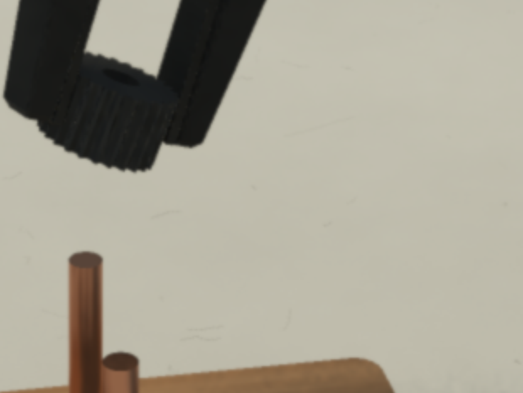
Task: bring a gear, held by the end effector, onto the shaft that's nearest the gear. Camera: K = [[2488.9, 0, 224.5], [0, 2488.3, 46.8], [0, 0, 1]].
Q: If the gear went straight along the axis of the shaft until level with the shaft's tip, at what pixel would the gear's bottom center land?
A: [94, 256]

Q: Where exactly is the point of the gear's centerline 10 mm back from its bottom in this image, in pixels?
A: [116, 90]

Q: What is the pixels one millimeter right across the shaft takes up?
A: 5.9

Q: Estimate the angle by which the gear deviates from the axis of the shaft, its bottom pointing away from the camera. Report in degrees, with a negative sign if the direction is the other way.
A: -9

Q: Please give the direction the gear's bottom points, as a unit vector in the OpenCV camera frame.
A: [-0.36, 0.90, 0.24]

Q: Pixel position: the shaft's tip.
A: [85, 259]

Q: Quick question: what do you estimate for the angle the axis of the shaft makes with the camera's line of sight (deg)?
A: 61

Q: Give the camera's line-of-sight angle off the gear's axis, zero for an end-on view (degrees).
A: 73

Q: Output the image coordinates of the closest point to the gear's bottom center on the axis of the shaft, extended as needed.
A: [85, 147]

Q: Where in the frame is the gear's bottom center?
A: [94, 144]

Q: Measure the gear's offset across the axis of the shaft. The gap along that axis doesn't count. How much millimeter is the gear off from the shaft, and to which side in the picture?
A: 1.5 mm to the right

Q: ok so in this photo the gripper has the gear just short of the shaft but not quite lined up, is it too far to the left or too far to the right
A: too far to the right
